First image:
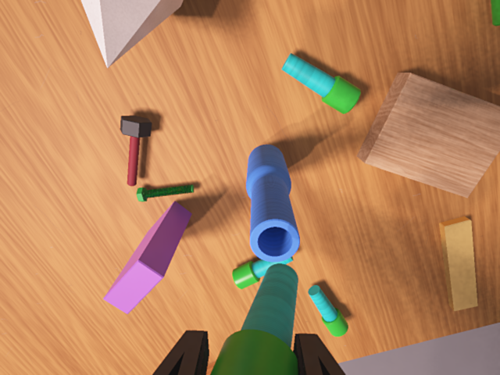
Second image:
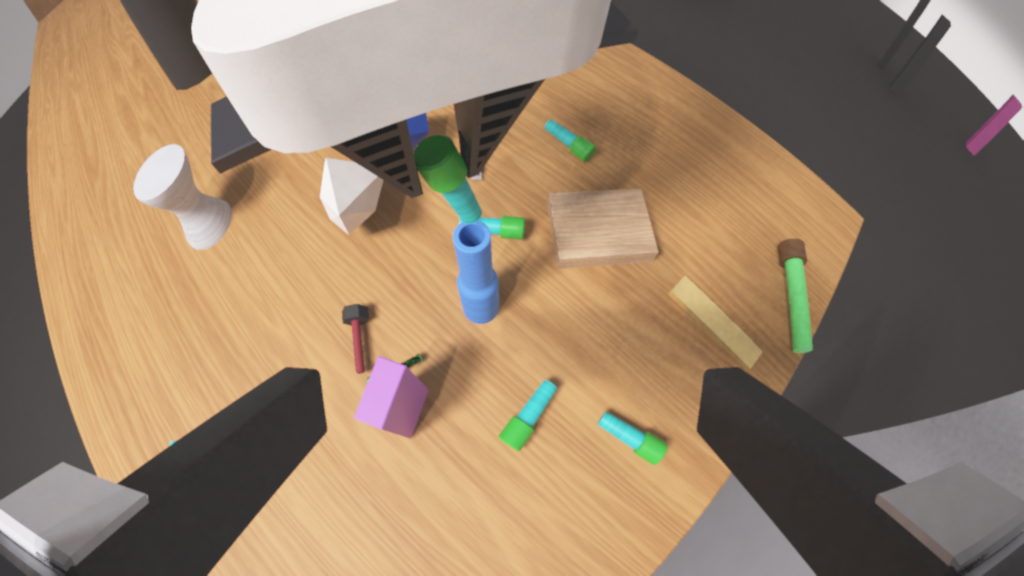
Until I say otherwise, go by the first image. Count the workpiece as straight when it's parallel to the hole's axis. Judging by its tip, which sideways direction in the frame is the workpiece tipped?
Right
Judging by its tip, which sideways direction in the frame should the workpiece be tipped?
Left
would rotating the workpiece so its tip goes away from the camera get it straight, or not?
no
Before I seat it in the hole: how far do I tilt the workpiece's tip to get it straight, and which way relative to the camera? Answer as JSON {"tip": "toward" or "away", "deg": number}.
{"tip": "toward", "deg": 7}
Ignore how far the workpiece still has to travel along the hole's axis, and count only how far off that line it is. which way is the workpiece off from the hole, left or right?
right
